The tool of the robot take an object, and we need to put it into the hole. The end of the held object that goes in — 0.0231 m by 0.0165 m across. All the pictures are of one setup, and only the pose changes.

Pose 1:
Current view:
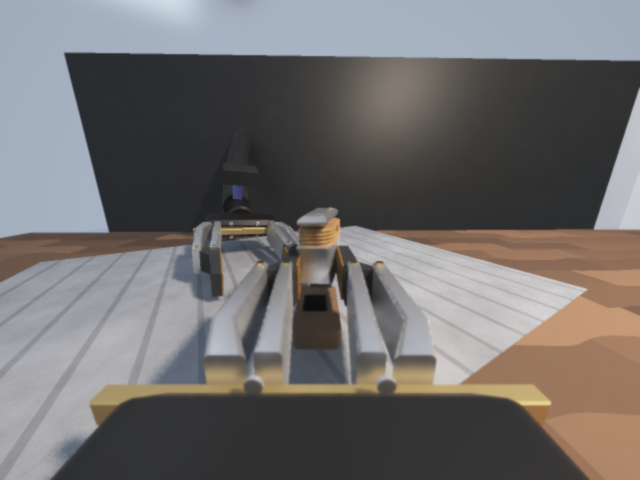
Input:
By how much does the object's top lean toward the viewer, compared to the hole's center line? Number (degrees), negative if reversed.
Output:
-0.2
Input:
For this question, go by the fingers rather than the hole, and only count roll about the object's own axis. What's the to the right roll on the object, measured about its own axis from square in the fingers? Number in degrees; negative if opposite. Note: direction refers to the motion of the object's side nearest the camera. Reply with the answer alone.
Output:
-11.9
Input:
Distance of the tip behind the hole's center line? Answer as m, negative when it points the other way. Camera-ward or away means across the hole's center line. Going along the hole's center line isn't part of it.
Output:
+0.010
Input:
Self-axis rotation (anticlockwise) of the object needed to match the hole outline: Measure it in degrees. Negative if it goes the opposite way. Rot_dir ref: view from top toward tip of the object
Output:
+11.9

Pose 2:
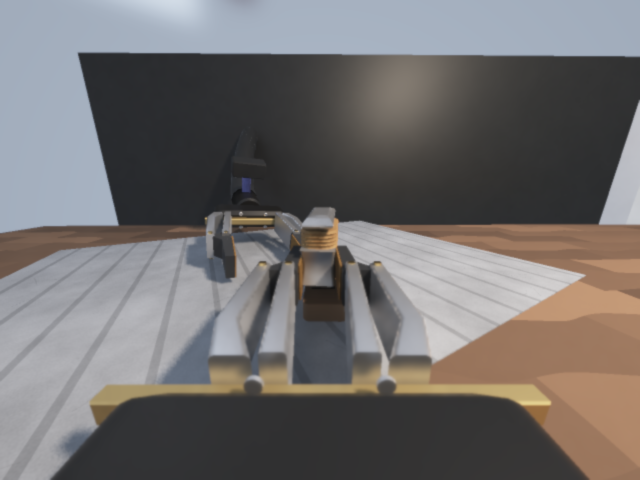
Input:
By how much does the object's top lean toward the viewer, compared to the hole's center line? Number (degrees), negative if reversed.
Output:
+3.1
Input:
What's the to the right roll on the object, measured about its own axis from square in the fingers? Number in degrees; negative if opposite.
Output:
-5.3
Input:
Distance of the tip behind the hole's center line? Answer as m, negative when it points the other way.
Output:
-0.002
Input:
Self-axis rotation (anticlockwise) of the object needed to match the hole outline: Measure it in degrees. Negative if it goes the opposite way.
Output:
+4.5

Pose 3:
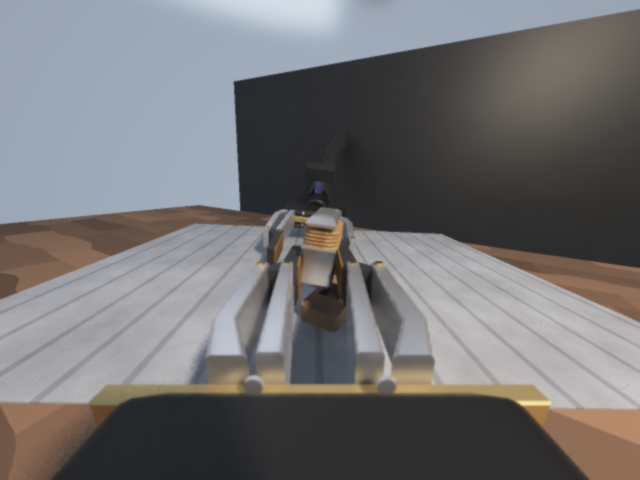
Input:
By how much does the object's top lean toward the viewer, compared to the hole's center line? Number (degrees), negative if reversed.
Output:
+1.1
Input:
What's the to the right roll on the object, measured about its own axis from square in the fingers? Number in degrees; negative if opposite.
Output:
-9.0
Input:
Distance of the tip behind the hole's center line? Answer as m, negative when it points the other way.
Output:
-0.008
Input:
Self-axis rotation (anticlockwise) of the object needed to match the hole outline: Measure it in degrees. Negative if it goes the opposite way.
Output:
-18.3

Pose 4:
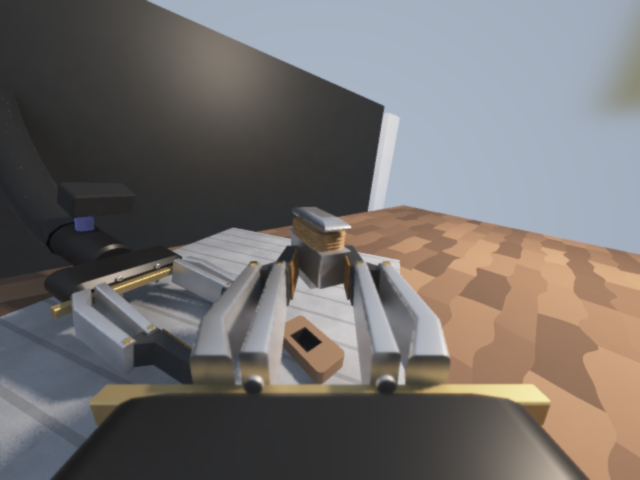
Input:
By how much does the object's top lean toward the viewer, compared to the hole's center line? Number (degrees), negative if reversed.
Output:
0.0
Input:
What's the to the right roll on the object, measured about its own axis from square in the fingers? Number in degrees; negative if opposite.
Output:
+28.9
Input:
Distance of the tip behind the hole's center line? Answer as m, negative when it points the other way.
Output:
0.000
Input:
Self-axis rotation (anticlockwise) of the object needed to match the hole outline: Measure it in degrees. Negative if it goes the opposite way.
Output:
+14.2

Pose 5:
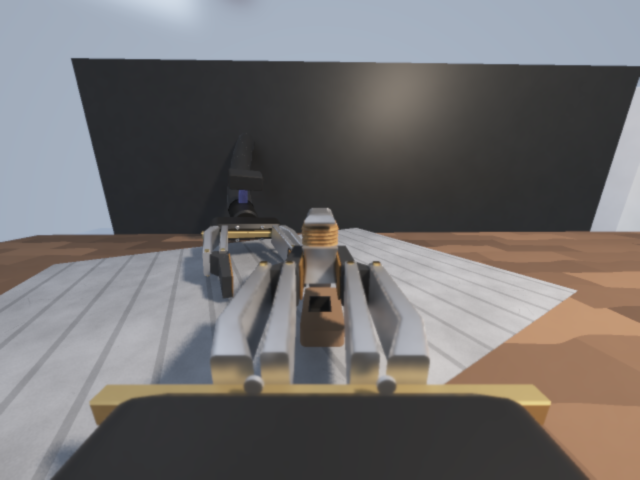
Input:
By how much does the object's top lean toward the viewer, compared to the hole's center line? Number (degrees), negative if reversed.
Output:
0.0
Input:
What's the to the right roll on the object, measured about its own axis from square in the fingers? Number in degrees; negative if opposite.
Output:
0.0
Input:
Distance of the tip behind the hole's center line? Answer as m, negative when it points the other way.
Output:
0.000
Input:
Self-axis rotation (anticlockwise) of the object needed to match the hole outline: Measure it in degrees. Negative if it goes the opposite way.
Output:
0.0

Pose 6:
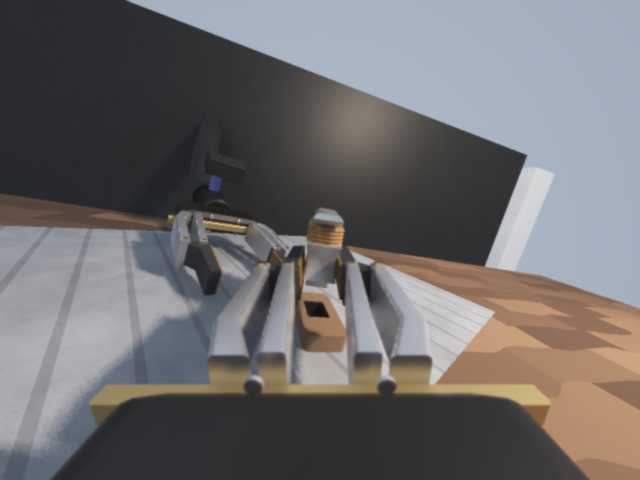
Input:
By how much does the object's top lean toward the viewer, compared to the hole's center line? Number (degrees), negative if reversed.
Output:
+0.9
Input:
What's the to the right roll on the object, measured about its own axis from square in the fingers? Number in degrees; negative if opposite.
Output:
+0.2
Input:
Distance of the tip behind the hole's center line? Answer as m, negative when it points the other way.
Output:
-0.002
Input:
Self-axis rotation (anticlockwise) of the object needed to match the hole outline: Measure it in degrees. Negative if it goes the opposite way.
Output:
+13.0

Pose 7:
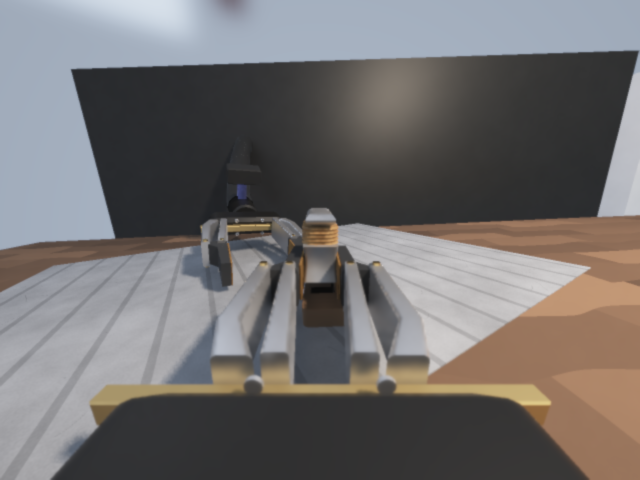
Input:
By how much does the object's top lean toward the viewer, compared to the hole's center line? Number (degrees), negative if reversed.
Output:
-0.2
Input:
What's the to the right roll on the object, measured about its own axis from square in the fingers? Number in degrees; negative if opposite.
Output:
+1.7
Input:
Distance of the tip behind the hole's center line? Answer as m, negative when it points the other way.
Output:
+0.002
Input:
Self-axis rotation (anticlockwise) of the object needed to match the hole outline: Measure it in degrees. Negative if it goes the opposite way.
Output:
-1.7

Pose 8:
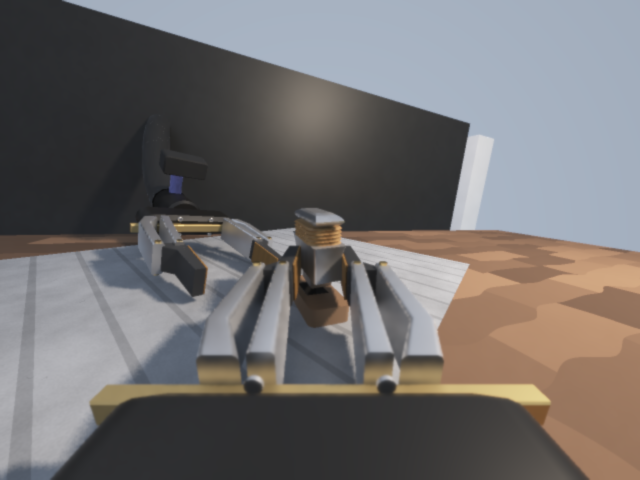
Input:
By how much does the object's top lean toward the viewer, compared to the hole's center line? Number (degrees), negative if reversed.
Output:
+2.8
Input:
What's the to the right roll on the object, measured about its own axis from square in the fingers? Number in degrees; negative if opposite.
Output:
+20.3
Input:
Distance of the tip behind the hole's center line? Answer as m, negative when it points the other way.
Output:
-0.003
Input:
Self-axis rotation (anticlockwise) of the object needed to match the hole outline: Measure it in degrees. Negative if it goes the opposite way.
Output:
+2.0
